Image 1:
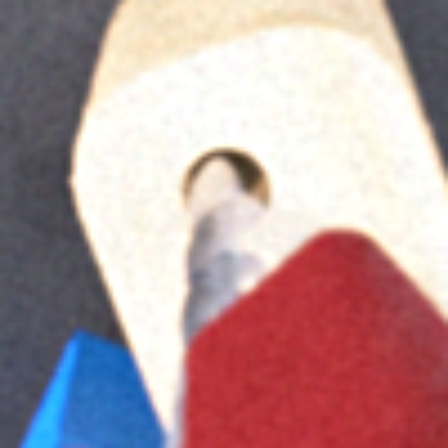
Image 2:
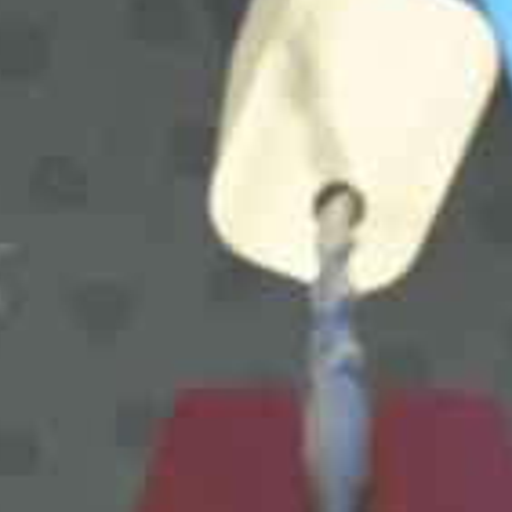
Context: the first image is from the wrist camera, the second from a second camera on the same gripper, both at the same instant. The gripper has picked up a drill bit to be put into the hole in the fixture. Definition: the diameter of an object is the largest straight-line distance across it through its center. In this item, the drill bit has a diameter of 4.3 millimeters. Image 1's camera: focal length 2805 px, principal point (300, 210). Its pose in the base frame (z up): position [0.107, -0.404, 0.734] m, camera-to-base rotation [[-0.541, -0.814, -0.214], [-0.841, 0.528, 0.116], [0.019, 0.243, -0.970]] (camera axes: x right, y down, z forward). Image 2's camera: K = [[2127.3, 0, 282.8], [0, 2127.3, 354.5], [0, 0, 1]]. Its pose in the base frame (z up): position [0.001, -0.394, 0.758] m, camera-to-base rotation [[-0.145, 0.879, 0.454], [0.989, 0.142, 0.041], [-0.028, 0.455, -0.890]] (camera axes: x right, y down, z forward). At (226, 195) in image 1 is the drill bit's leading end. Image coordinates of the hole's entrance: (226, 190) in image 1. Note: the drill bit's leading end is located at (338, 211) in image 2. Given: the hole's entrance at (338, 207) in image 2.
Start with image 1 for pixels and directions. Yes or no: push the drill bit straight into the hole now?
Yes. It's lined up and straight, so push it straight in.
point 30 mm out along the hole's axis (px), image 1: (222, 343)
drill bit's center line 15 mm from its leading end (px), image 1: (224, 264)
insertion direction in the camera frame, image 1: [-0.02, -0.24, 0.97]
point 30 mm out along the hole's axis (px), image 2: (336, 357)
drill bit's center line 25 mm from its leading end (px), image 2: (337, 335)
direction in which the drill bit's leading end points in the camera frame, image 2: [0.03, -0.45, 0.89]
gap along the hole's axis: 1.0 mm
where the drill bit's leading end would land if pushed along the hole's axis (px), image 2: (338, 207)
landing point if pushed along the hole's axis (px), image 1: (226, 190)
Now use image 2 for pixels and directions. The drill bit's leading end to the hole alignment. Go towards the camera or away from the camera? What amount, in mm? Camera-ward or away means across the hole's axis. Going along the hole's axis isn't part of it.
0.0 mm
